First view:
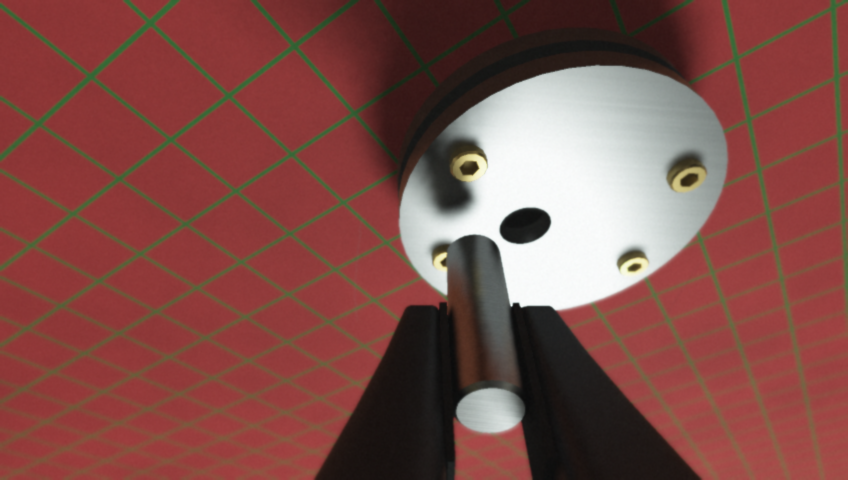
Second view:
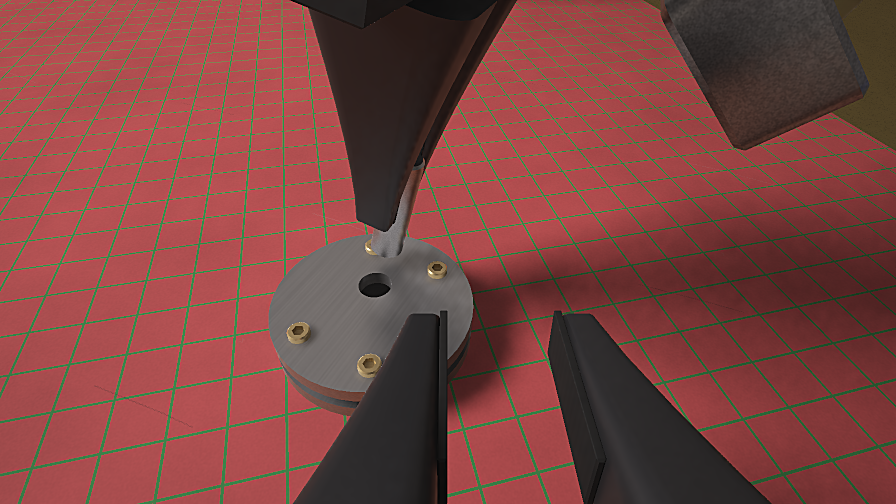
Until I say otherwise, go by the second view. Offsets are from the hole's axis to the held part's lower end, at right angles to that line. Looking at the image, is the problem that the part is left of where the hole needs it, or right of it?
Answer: It's right of it.
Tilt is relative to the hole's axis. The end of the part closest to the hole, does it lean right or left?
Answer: It leans left.
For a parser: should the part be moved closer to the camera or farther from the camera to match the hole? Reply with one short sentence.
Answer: It should be moved closer to the camera.
